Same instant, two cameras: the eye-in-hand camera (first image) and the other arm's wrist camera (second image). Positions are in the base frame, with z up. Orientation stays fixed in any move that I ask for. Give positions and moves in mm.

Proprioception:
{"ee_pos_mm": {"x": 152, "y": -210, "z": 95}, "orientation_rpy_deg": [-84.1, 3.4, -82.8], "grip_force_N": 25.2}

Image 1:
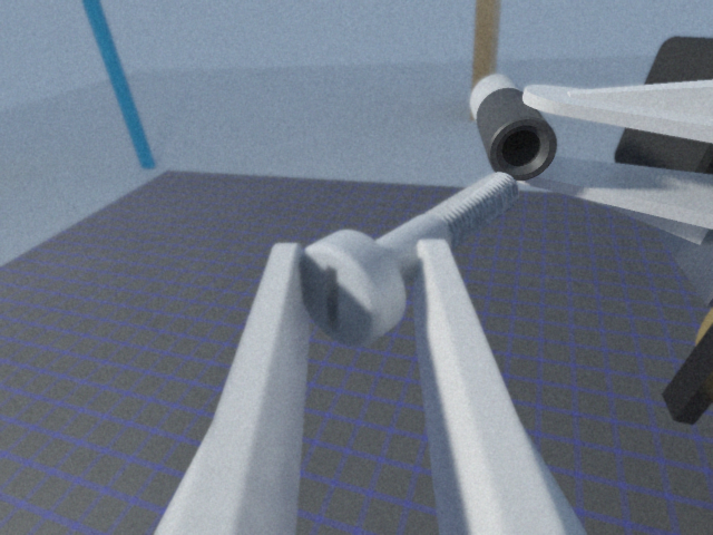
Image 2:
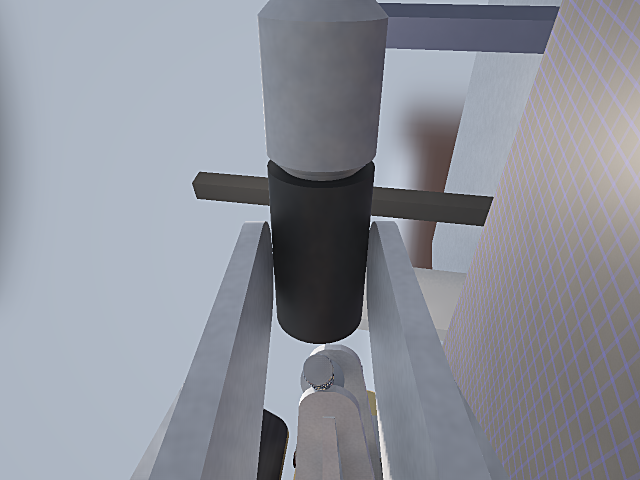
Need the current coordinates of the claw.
{"x": 152, "y": -210, "z": 95}
